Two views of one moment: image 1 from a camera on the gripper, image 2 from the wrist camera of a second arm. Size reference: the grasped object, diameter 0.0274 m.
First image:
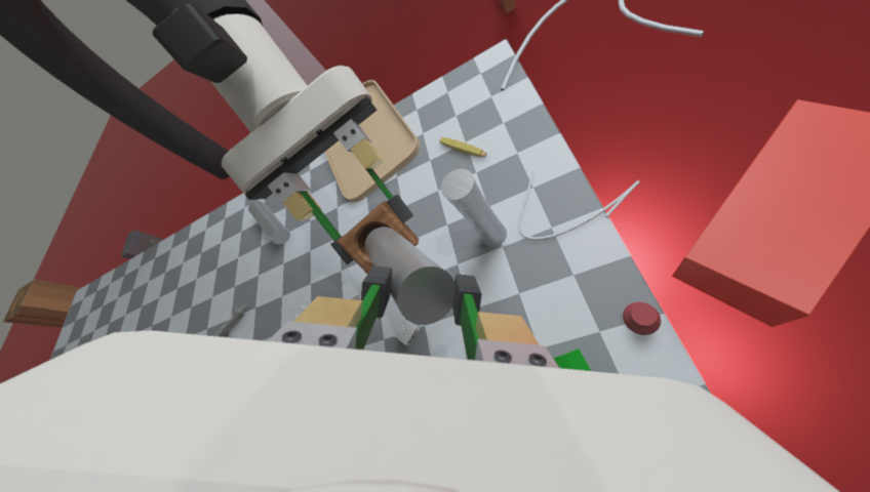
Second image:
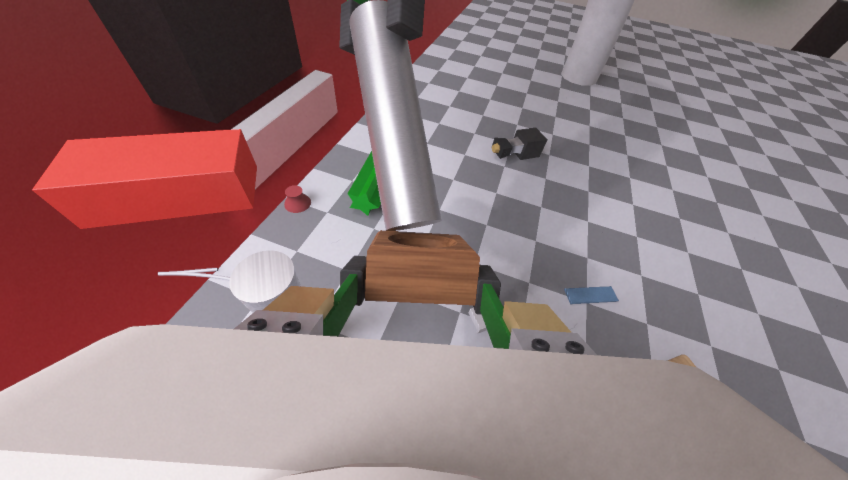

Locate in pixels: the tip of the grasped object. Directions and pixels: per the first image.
(383, 245)
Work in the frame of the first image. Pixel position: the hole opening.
(375, 242)
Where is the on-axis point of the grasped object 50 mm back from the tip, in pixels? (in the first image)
(398, 262)
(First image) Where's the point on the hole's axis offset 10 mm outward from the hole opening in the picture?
(373, 245)
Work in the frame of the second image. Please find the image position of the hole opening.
(422, 239)
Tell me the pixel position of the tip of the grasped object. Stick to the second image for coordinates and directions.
(413, 225)
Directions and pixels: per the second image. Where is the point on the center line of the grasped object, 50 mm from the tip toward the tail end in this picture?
(395, 126)
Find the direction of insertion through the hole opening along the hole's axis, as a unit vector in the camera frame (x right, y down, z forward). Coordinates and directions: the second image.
[-0.07, 0.99, 0.16]
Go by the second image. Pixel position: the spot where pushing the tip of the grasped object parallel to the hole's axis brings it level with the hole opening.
(413, 237)
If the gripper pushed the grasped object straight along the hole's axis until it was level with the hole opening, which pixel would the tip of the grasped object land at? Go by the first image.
(384, 243)
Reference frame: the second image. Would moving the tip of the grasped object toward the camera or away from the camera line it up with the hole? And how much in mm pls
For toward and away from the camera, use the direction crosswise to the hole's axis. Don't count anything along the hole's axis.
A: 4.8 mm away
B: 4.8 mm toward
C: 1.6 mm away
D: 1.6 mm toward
B
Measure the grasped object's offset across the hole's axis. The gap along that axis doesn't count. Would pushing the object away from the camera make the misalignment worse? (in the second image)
Yes
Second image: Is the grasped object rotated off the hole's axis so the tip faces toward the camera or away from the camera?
toward
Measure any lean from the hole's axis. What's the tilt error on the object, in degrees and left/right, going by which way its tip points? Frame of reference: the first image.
19° left
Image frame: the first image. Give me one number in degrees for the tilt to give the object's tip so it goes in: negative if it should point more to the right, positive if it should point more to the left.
-19°
